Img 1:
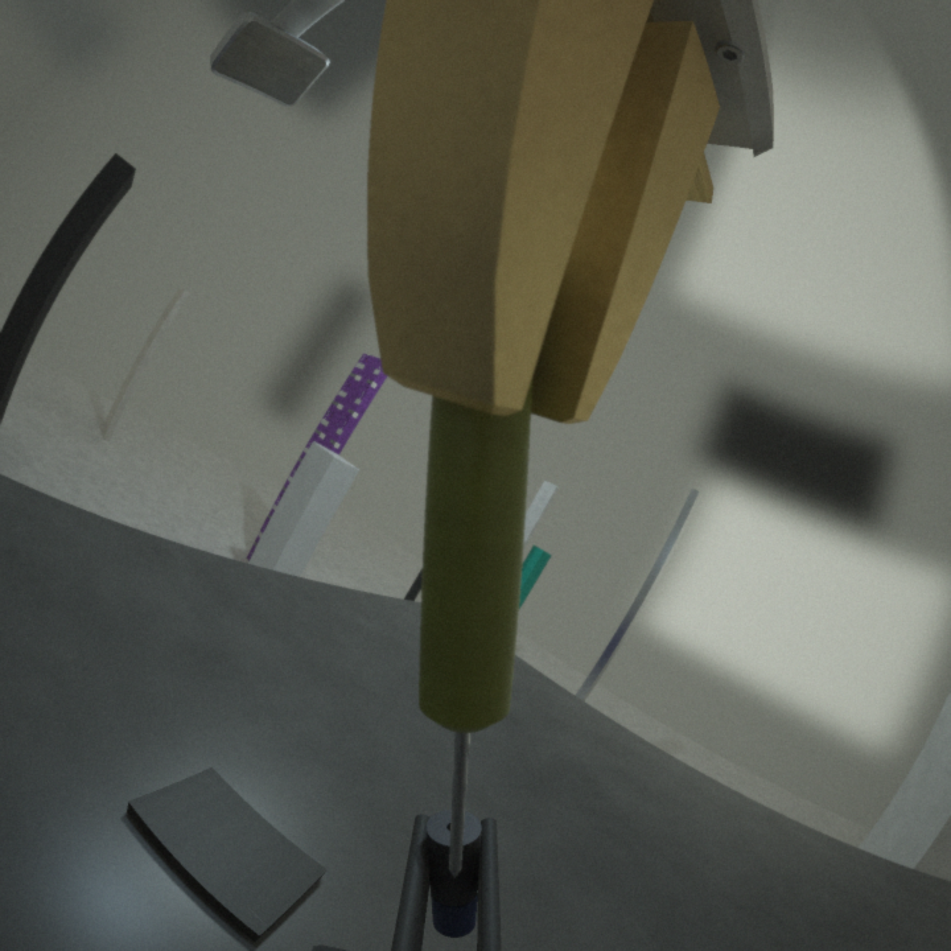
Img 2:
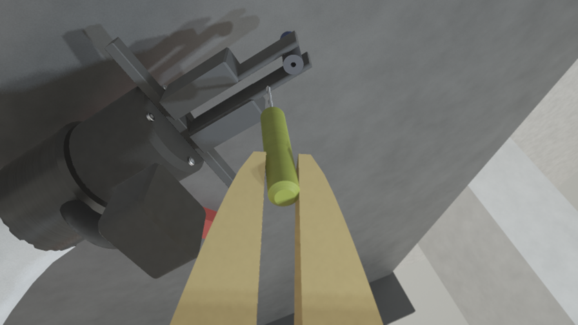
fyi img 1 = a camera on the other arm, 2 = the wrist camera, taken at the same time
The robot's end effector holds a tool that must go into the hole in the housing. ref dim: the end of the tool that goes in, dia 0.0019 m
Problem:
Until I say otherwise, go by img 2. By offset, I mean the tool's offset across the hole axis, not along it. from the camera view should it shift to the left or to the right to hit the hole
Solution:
to the right

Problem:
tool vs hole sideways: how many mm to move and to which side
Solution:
14 mm, right

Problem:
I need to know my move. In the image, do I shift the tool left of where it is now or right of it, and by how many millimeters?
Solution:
Right of it, 14 mm

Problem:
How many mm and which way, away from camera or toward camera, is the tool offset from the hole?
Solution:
8 mm away from the camera.

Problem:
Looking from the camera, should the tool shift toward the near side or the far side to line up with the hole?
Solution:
Near side

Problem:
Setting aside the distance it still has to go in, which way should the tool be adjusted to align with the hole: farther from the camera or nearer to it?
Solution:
Nearer

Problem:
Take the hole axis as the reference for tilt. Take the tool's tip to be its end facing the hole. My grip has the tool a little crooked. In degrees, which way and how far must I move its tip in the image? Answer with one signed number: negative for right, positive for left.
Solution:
-3°
